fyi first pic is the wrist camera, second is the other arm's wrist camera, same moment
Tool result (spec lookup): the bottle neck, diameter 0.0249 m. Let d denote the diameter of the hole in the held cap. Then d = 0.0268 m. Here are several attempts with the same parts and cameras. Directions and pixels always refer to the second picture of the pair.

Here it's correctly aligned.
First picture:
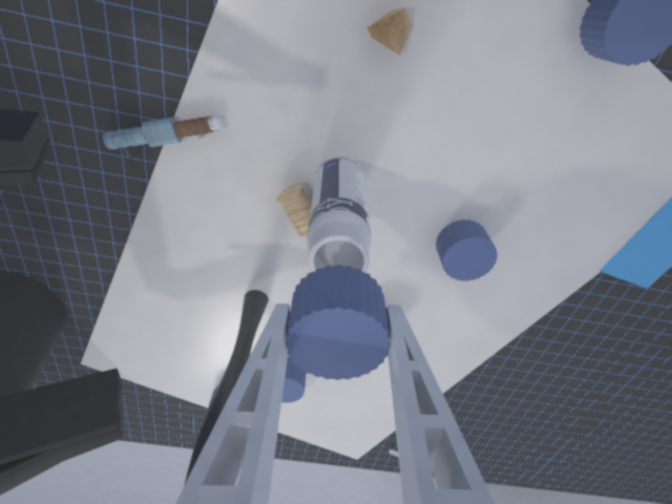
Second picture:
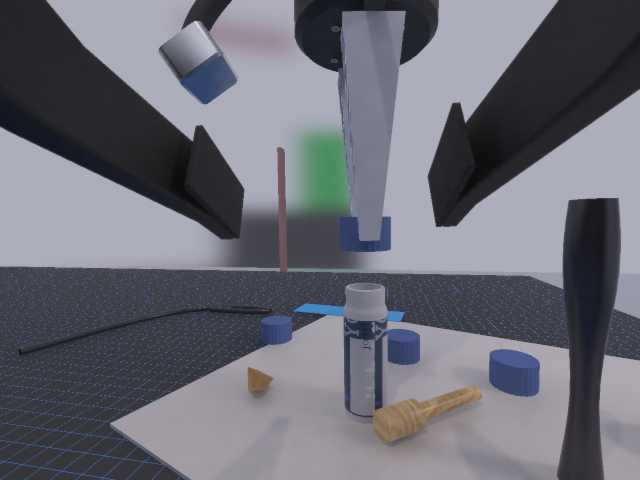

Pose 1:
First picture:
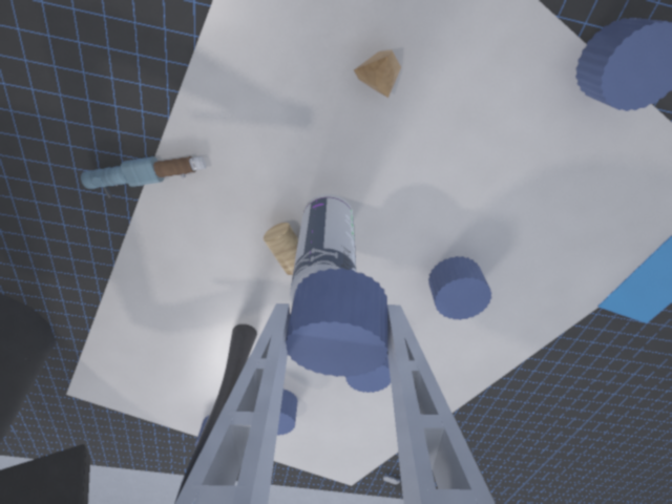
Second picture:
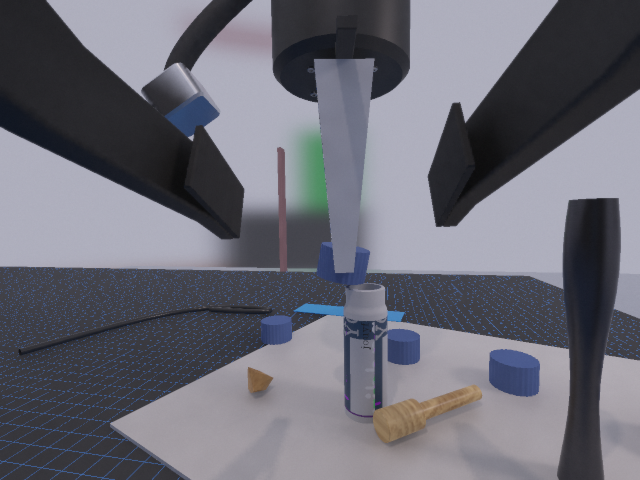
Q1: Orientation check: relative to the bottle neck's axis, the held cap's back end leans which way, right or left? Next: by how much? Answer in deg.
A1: Right, 11 deg

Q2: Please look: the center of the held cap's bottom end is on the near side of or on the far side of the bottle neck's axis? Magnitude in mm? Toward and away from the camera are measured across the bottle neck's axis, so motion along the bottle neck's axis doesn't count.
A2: Far side, 5.8 mm

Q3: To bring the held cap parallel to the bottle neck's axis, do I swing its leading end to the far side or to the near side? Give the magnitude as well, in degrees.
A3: Near side, 3 deg

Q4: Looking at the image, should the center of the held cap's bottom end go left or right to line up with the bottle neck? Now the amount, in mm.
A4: Right, 16.0 mm
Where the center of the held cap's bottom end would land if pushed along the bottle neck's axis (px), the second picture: [340, 284]
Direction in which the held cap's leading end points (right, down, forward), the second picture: [-0.17, 0.98, 0.13]
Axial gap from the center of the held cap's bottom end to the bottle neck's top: 5.0 mm

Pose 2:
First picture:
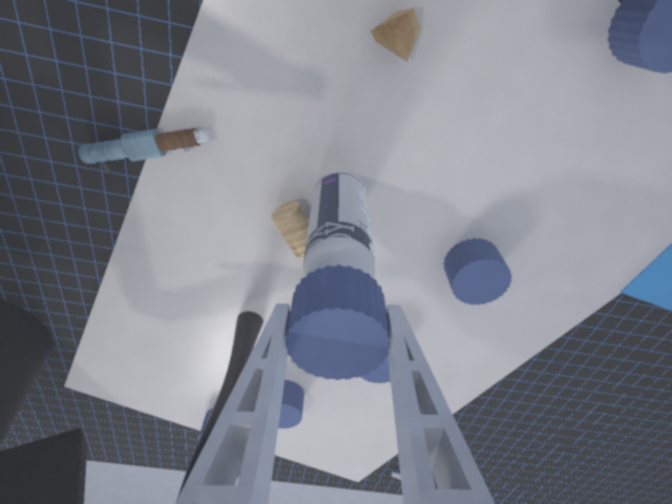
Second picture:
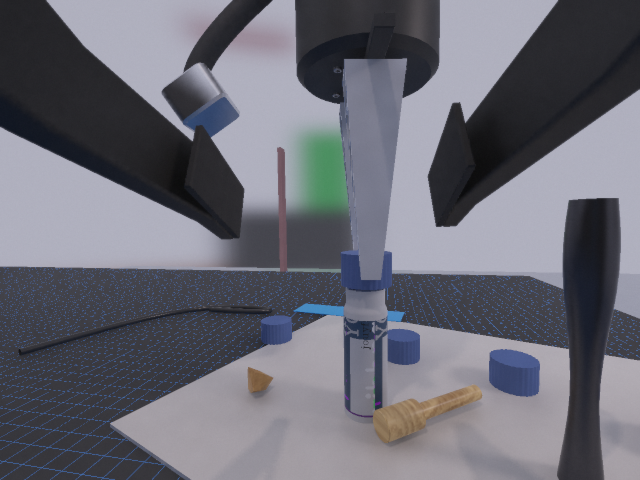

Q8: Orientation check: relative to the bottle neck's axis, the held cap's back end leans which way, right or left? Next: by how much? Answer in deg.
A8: 0 deg

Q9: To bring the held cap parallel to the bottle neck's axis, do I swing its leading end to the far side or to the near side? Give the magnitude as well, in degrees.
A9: 0 deg

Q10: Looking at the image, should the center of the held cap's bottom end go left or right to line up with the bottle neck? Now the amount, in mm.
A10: Left, 0.7 mm
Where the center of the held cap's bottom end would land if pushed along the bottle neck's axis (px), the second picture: [366, 286]
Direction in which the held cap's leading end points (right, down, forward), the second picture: [0.01, 1.00, 0.07]
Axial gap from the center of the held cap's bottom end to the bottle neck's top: 1.5 mm

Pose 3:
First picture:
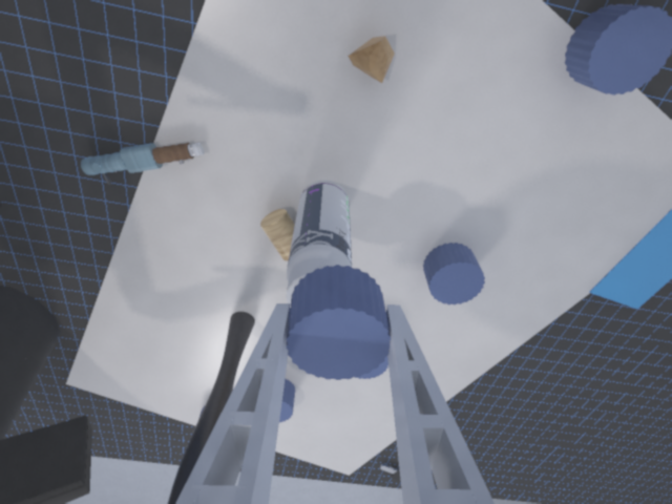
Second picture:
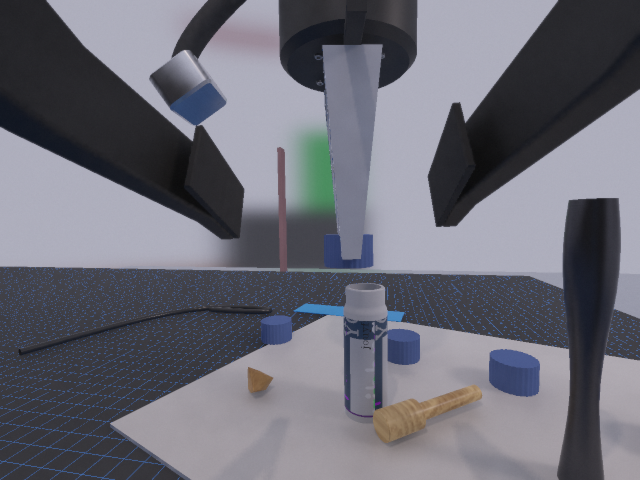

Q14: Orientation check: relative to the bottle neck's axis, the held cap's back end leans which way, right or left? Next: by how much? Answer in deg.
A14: 0 deg

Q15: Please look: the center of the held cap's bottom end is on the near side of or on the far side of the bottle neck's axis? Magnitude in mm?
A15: Far side, 6.7 mm

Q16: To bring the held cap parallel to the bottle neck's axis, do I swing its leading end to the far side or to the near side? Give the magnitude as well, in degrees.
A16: Far side, 2 deg

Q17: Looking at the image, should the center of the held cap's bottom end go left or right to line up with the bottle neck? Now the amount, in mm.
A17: Right, 10.6 mm
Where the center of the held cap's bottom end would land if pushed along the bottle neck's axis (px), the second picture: [348, 284]
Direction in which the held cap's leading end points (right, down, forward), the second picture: [0.01, 1.00, 0.04]
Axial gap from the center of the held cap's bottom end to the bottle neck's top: 12.6 mm

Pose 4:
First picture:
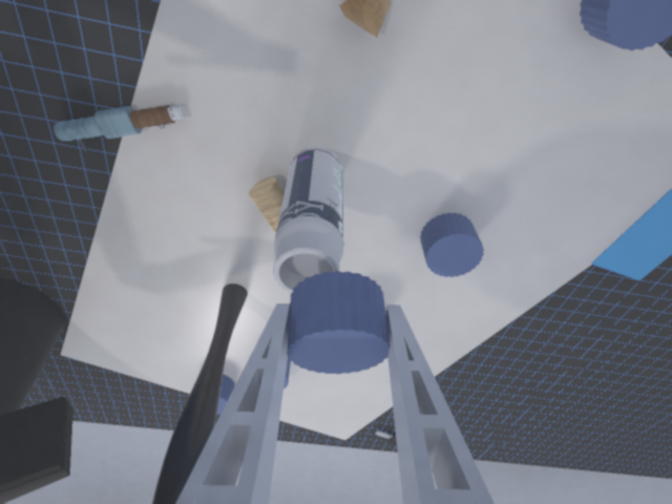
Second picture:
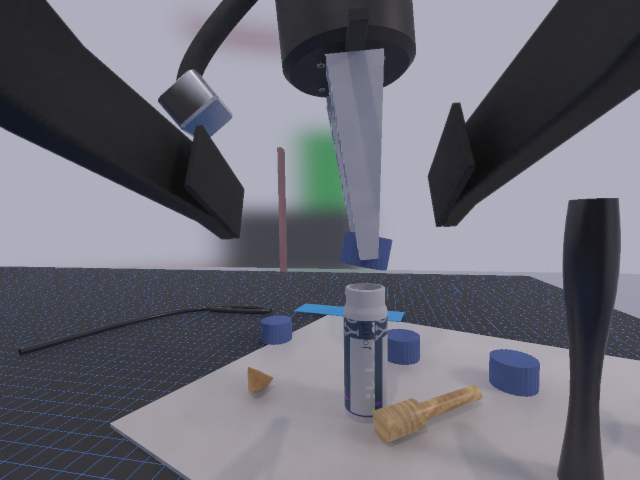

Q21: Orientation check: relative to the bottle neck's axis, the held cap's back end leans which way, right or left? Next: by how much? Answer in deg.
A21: Right, 11 deg

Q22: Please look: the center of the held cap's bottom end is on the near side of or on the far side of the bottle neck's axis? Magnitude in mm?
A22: Far side, 11.4 mm

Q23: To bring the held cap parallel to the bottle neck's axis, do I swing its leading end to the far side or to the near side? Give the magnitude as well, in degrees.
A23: Far side, 3 deg

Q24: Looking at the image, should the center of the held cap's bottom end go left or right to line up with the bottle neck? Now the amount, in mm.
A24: Right, 1.3 mm
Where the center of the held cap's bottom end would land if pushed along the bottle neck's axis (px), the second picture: [363, 283]
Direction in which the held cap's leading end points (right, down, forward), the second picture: [-0.18, 0.98, 0.03]
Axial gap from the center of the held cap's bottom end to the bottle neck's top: 12.1 mm

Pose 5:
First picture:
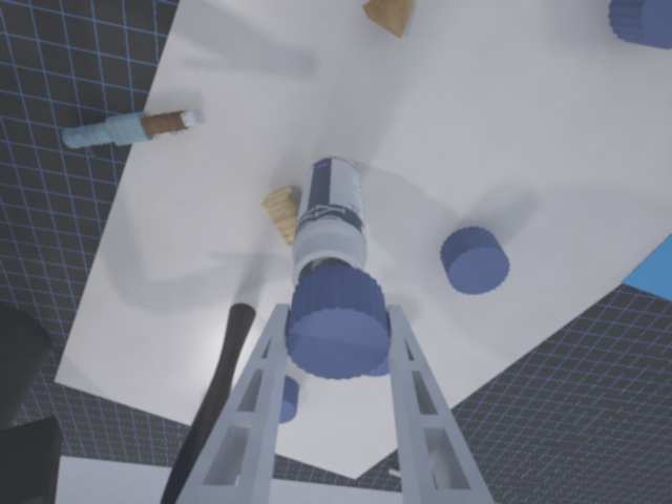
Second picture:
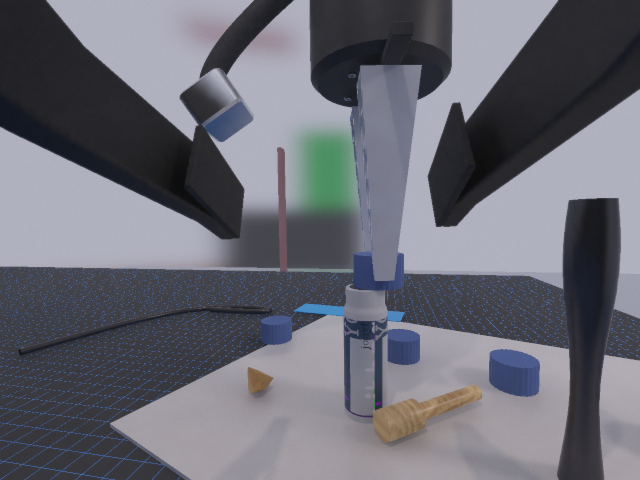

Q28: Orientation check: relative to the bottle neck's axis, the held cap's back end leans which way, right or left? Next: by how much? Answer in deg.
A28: 0 deg

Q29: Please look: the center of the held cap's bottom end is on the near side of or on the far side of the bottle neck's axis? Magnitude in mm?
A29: Far side, 4.6 mm

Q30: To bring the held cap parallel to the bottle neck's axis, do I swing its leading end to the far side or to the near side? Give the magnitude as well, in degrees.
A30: 0 deg

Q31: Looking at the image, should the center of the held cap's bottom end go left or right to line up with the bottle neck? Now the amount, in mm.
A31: Left, 8.4 mm
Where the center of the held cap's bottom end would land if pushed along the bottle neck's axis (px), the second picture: [378, 285]
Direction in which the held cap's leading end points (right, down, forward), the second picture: [0.01, 1.00, 0.06]
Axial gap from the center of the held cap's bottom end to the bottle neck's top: 0.2 mm
